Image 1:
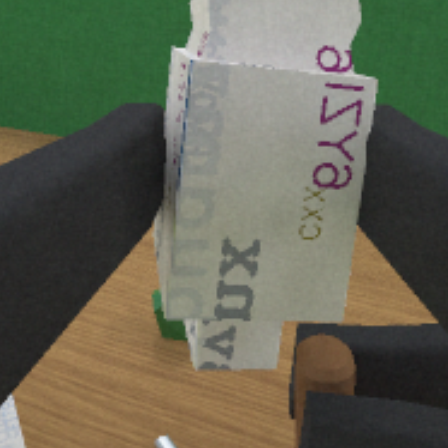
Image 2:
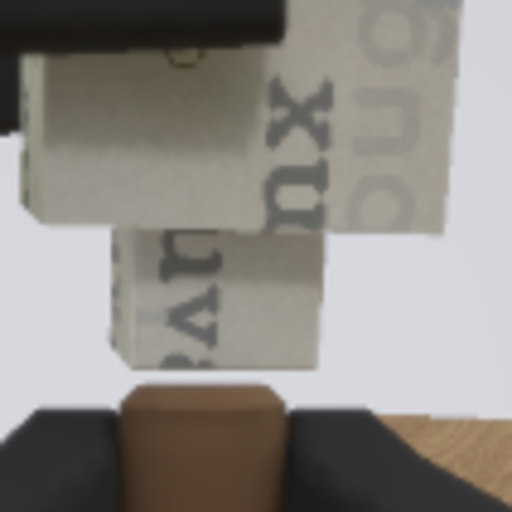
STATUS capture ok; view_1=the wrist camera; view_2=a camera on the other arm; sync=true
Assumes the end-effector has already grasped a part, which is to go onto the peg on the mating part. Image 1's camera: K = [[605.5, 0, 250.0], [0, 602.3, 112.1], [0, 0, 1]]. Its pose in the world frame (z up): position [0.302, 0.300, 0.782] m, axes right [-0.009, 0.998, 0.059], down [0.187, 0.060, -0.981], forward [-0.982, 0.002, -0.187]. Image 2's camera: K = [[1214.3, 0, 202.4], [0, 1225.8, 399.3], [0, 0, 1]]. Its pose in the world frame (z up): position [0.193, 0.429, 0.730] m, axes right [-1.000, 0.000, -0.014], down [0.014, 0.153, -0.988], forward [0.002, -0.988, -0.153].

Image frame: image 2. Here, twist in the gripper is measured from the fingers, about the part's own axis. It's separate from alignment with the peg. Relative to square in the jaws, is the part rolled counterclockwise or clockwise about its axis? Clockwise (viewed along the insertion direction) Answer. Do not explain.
Counterclockwise
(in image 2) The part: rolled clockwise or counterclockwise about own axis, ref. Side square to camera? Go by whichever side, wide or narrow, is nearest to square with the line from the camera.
Counterclockwise
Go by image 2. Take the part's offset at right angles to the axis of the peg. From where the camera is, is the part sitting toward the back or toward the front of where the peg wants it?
back
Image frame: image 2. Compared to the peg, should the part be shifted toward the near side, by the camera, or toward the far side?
Toward the near side, 19.4 mm.
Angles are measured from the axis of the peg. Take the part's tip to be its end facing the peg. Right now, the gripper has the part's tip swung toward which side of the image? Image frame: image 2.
Left
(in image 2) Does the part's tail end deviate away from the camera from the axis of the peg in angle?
No
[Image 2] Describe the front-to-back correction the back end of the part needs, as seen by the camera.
Leaning away from the camera
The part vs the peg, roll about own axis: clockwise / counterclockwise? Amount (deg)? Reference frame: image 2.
12.0° counterclockwise
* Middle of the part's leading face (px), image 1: [227, 342]
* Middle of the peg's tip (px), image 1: [325, 351]
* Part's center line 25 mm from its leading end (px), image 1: [241, 222]
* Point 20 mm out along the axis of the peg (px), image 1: [327, 256]
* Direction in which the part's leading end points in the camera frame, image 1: [-0.12, 0.98, 0.13]
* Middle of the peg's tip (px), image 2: [202, 385]
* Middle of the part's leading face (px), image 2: [210, 357]
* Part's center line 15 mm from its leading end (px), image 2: [216, 217]
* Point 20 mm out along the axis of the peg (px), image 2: [202, 165]
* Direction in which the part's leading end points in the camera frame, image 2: [-0.04, 0.98, 0.21]
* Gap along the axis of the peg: 1.4 mm
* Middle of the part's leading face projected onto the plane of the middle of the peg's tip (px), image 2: [210, 370]
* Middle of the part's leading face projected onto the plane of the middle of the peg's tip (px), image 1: [227, 348]
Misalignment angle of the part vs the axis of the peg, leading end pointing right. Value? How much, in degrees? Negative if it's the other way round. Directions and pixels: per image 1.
-6.6
